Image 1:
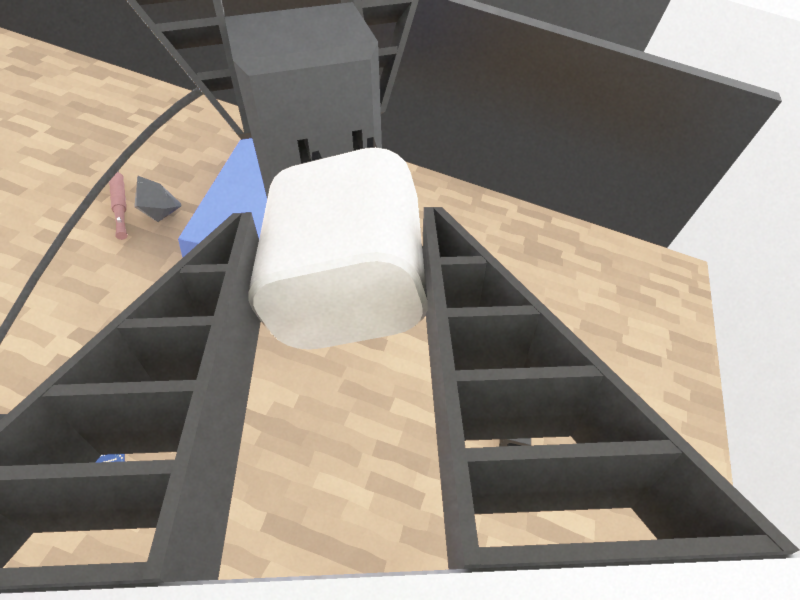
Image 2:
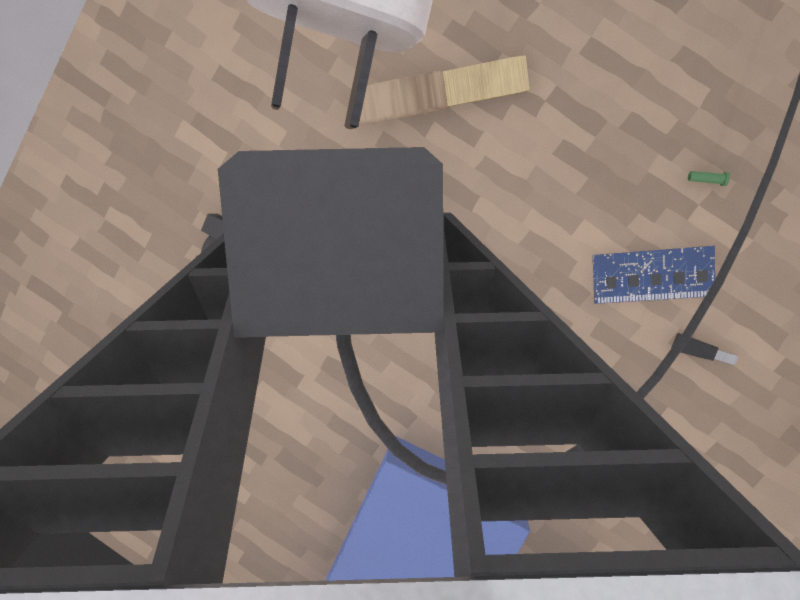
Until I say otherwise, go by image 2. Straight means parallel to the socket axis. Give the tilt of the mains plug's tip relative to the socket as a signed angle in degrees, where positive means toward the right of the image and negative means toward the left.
-14°
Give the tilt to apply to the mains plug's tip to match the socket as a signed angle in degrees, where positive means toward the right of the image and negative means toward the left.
+14°
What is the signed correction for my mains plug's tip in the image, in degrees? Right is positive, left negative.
14°
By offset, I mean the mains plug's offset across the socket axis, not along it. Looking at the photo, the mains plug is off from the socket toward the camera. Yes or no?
Yes
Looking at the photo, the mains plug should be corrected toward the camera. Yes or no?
No
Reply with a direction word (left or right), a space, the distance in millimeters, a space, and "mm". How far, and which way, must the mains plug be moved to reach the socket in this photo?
right 2.7 mm
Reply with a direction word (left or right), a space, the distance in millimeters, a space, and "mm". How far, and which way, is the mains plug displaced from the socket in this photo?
left 2.7 mm
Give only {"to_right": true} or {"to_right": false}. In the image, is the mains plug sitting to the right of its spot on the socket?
{"to_right": false}
